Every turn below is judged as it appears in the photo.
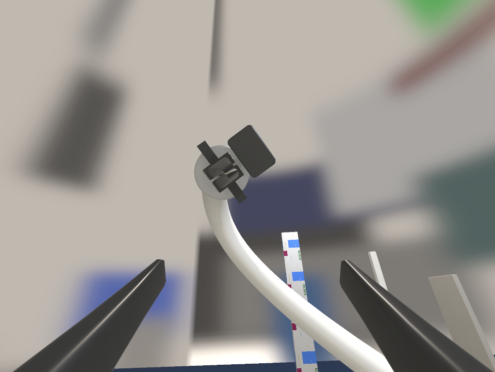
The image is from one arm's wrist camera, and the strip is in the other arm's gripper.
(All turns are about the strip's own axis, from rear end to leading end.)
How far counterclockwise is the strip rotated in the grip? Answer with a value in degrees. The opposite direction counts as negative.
-16
